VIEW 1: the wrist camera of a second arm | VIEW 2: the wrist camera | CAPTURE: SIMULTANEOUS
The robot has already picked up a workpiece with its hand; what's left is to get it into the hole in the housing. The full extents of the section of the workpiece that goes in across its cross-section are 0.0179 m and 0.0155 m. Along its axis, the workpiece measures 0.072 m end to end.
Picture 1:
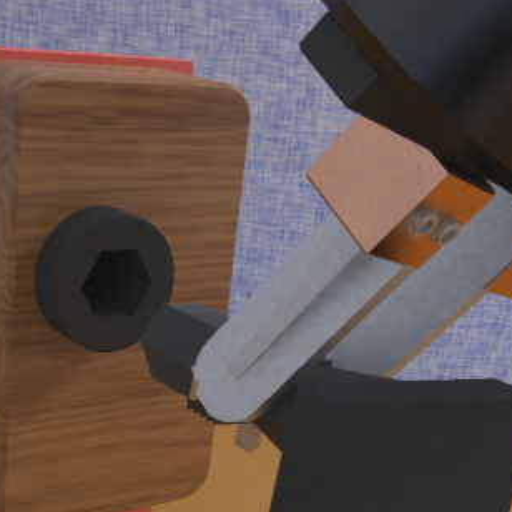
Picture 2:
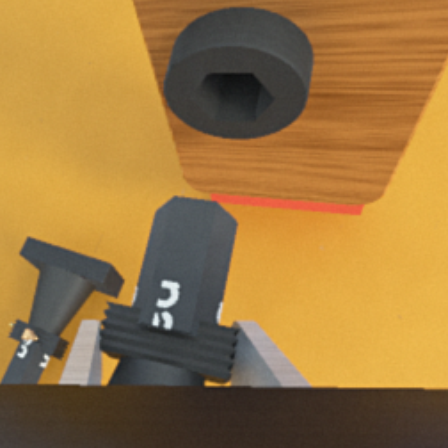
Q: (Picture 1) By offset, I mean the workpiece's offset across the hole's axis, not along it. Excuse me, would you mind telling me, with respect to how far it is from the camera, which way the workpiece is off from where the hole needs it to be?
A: Too near the camera
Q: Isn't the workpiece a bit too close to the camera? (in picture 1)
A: Yes
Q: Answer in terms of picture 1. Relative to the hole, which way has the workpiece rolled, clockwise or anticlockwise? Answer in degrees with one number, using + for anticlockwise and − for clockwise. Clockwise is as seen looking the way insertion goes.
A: -6
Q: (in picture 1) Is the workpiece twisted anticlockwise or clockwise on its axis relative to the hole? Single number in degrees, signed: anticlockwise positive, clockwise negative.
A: -6
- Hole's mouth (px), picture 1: (117, 285)
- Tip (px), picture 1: (174, 339)
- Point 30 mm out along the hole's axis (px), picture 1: (196, 323)
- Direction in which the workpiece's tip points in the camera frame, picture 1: [-0.60, -0.36, 0.72]
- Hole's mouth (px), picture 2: (231, 98)
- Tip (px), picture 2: (196, 214)
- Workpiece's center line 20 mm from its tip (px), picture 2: (176, 302)
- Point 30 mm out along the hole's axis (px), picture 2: (205, 220)
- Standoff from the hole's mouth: 27.0 mm
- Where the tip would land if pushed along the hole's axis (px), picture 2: (219, 110)
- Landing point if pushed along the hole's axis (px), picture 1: (104, 303)
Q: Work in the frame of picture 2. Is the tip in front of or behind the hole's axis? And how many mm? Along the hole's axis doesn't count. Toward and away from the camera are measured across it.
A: Behind, 4.5 mm
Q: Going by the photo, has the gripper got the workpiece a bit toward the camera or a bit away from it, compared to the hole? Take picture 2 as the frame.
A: A bit away from the camera, 4.5 mm.
